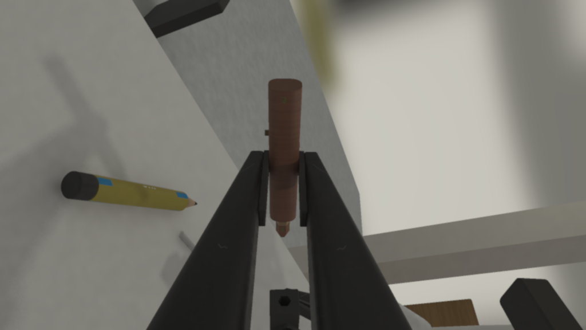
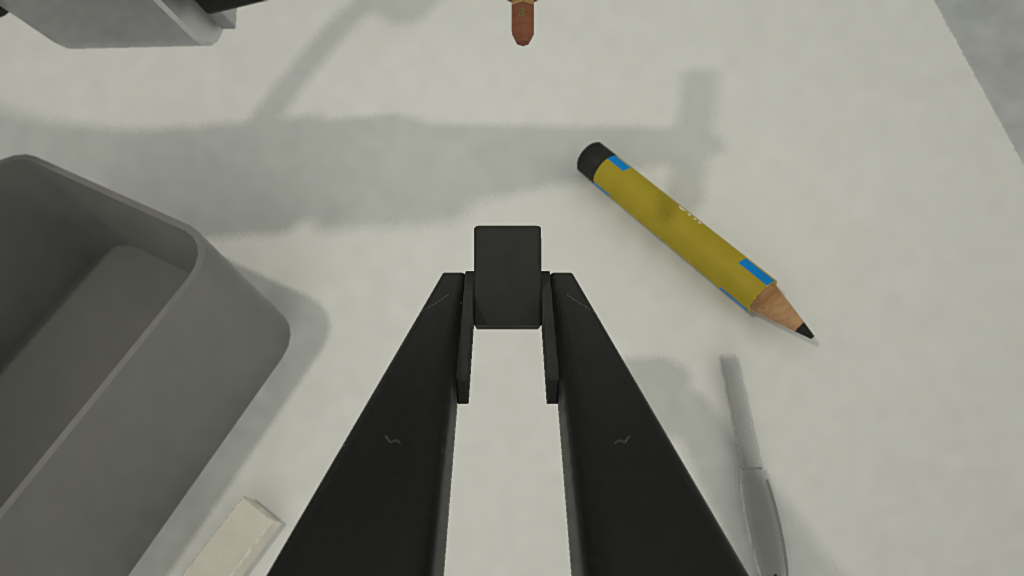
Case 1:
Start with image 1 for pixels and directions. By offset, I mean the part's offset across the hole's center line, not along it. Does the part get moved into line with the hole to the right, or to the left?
right
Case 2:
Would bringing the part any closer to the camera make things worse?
No
